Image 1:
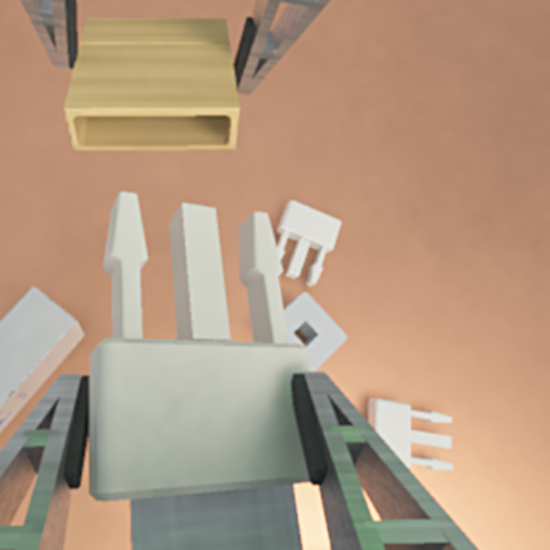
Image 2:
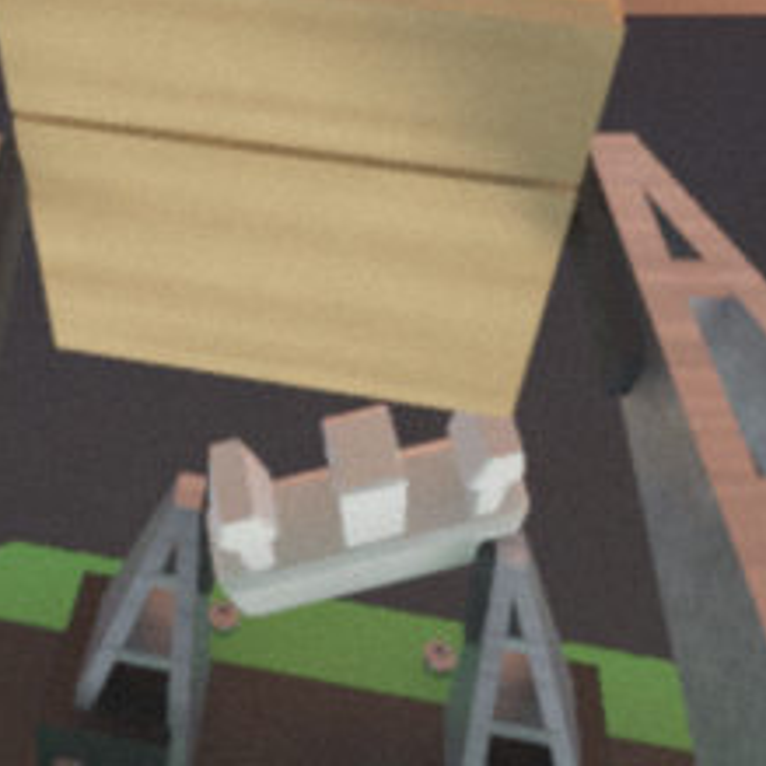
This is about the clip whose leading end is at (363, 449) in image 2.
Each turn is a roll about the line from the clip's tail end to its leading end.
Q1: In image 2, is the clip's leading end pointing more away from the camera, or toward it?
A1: Toward
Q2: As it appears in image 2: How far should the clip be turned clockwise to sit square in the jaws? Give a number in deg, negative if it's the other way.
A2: +20
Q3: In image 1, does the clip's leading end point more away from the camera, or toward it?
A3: Away
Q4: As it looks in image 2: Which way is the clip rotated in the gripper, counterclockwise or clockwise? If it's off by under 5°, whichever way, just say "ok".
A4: Counterclockwise
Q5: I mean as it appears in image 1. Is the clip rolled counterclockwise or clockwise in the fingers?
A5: Clockwise
